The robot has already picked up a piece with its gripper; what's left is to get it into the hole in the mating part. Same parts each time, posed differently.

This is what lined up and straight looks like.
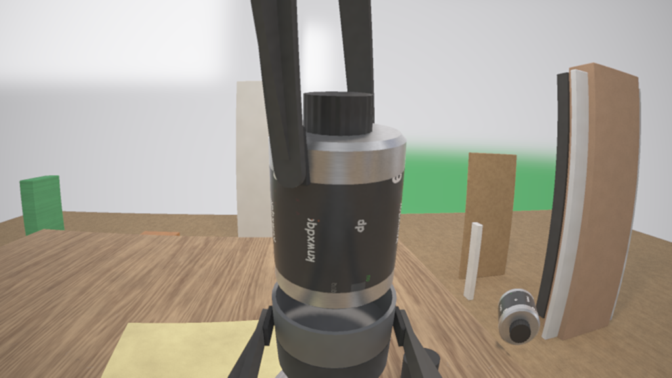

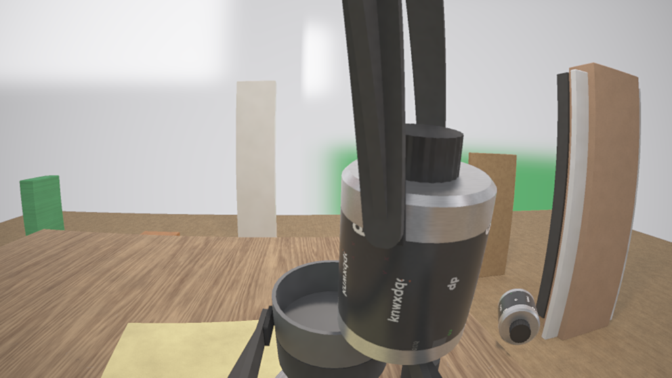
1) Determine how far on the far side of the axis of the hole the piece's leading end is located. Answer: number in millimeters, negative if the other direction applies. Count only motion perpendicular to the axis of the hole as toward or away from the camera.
-15.8
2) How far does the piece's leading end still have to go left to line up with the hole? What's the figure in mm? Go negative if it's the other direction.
+26.2
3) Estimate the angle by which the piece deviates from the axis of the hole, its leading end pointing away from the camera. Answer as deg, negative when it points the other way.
0

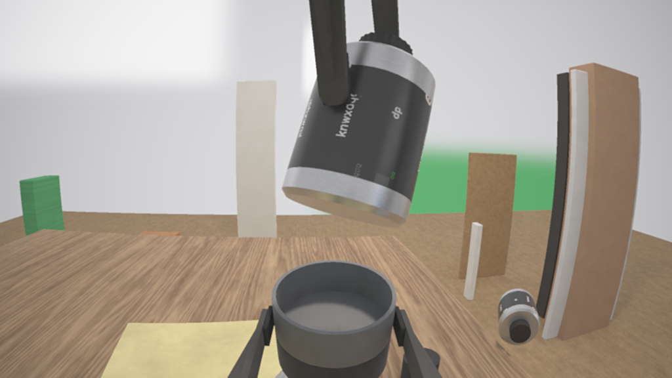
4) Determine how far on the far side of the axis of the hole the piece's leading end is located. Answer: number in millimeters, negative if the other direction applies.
-1.2
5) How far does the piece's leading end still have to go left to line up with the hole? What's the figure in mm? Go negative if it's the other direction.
+2.2
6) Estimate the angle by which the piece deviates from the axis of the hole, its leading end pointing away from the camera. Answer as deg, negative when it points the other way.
-29

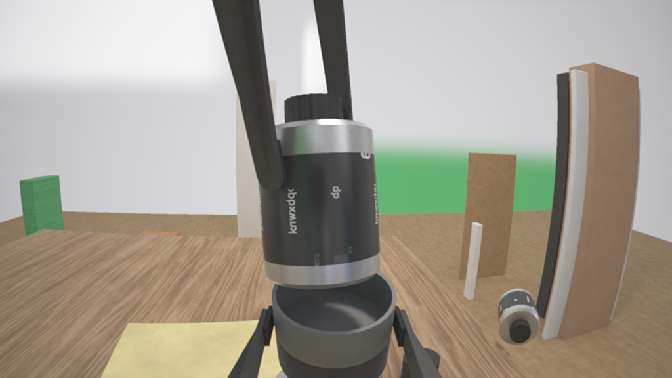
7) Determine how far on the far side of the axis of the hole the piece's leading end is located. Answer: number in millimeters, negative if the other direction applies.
+2.2
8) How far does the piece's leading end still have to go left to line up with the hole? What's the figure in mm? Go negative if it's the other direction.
-4.5
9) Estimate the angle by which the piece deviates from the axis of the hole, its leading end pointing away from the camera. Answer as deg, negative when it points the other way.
-19
